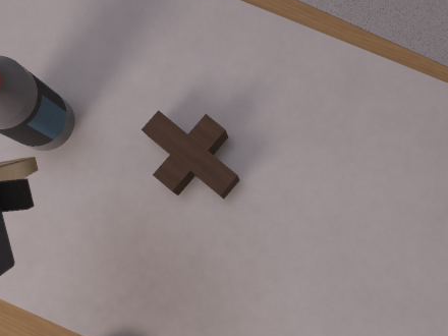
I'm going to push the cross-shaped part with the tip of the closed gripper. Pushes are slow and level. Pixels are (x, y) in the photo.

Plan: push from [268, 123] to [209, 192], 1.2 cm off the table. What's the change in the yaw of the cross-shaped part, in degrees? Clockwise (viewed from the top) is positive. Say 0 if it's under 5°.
37
